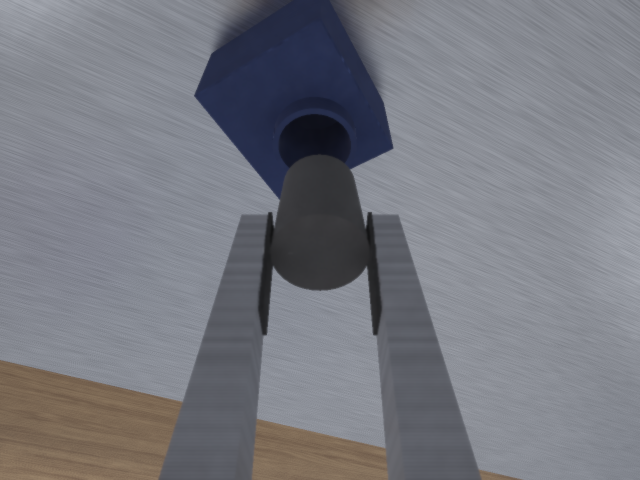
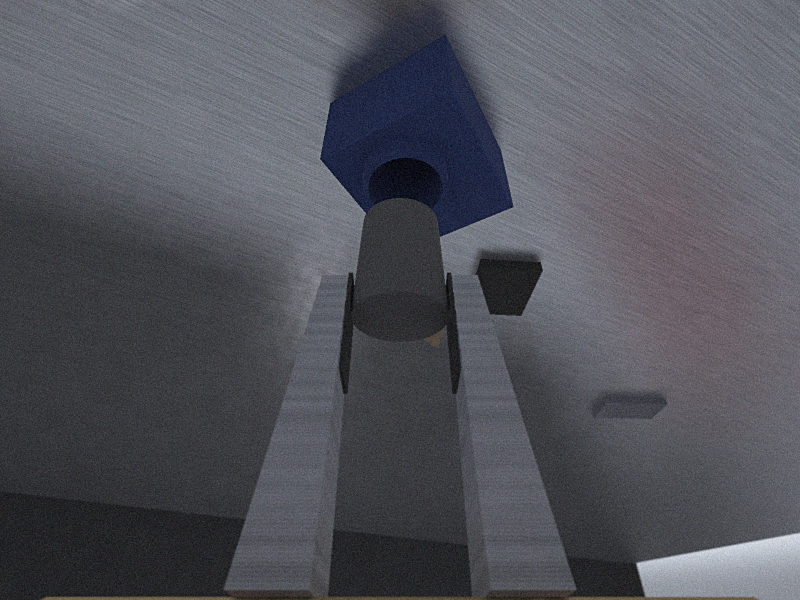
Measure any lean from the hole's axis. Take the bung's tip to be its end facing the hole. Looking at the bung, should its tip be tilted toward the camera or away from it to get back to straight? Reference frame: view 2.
away
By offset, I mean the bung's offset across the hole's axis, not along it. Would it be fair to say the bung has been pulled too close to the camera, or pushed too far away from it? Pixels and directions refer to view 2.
pulled
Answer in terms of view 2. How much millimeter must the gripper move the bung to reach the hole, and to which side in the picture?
1.6 mm to the right
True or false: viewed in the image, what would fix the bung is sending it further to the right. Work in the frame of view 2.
True
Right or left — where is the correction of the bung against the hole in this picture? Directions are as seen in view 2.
Right
